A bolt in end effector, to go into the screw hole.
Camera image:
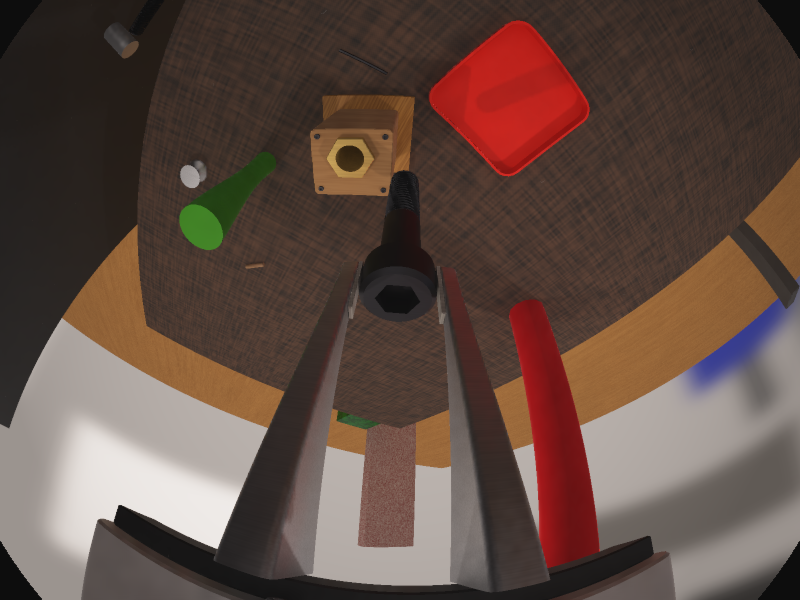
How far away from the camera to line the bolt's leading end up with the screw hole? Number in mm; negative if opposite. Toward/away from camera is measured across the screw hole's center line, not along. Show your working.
Tip at (404, 182), screw hole at (349, 158)
Gap along the axis ≈ 4.5 mm
Pushed straight in, it lands at (404, 180)
Its miss has a component of 6.6 px farther from the camera
Scale that way ≈ 1.29 px/mm
Offset = 6.6 / 1.29 = 5.1 mm
Answer: -5.1

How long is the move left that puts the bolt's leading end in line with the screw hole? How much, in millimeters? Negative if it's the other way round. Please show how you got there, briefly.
Tip at (404, 182), screw hole at (349, 158)
Gap along the axis ≈ 4.5 mm
Pushed straight in, it lands at (404, 180)
Its miss has a component of 59.0 px right
Scale that way ≈ 1.42 px/mm
Offset = 59.0 / 1.42 = 41.5 mm
Answer: 41.5
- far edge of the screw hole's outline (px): (346, 171)
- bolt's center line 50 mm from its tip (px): (402, 217)
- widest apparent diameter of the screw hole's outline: 29 px
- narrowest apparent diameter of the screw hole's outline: 26 px
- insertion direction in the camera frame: [0.04, -0.73, 0.68]
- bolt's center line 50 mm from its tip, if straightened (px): (402, 218)
